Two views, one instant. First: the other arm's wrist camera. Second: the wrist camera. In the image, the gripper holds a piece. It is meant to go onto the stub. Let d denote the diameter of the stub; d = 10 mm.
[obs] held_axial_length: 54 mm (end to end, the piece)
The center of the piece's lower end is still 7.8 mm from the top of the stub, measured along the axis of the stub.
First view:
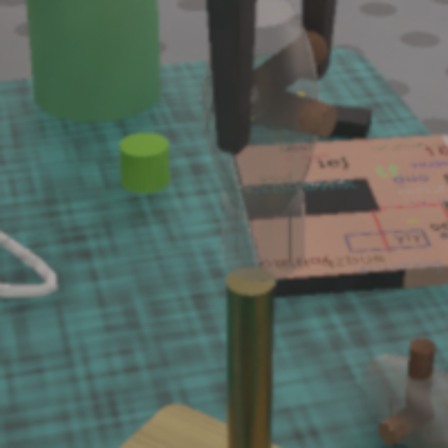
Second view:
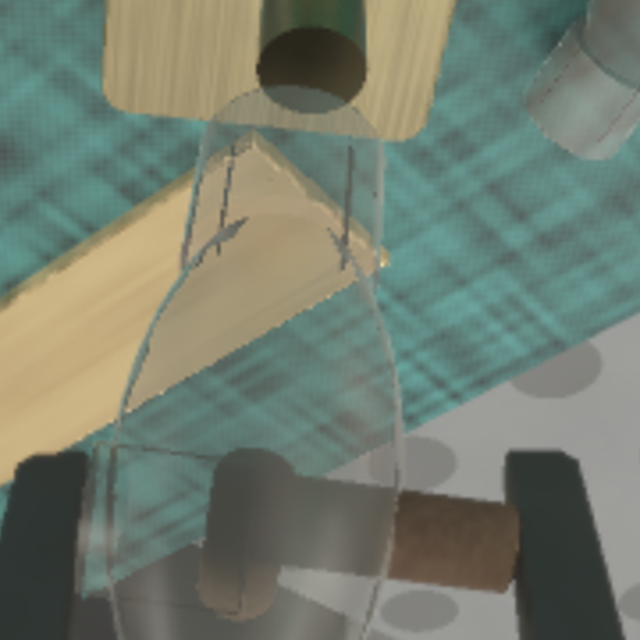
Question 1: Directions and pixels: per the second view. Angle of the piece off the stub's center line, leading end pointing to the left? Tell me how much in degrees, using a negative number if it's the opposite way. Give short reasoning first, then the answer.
Leading end at (292, 156)
30 mm back along its center line: (262, 417)
If it were straight, that would be at (284, 418)
The difference has a component of 22.1 px to the left
At about 13.4 px/mm, that's 22.1 / 13.4 = 1.6 mm
Its rear end leans asin(1.6 / 30) = 3° that way, so its leading end points to the right
=> -3
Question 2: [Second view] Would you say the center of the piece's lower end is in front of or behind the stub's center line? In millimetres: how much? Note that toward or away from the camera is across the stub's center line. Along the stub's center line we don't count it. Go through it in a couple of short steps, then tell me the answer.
The second view: leading end at (292, 156), stub at (311, 71)
The first view: leading end at (263, 257), stub at (250, 280)
Let g be the gap along the axis, d the offset away from the second view's camera, and s the offset to the right in the second view
s ≈ -1.5 mm
In the second view it looks 7.6 mm out along the axis: 0.6 g + 0.8 d + 0.01 s = 7.6
In the first view it looks 4.7 mm out along the axis: 0.82 g - 0.26 d + 0.51 s = 4.7
Solving: g = 7.8 mm, d = 3.7 mm
=> 3.7 mm behind
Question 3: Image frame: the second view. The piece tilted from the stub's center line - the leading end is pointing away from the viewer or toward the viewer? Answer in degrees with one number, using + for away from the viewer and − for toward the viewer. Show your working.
If it were straight, the piece would be seen about 40° from end-on
It's seen about 41° from end-on
Its rear end leans 41 - 40 = 1° away from the viewer, so its leading end points toward the viewer
=> -1
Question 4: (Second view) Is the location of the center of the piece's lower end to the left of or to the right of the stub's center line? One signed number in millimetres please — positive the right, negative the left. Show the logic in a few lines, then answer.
Leading end at (292, 156), stub at (311, 71)
Gap along the axis ≈ 7.8 mm
Pushed straight on, it lands at (294, 102)
Its miss has a component of 16.7 px to the left
Scale that way ≈ 10.98 px/mm
Offset = 16.7 / 10.98 = 1.5 mm
=> -1.5
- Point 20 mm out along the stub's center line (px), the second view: (308, 220)
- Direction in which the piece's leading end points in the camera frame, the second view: [0.06, -0.78, 0.63]
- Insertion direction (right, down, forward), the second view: [0.01, -0.78, 0.63]
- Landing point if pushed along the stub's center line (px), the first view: (263, 289)
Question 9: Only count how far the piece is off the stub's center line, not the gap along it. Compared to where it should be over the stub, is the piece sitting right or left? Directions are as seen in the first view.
right
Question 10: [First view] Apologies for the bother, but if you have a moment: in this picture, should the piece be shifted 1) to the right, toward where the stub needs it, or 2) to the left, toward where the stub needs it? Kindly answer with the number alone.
2
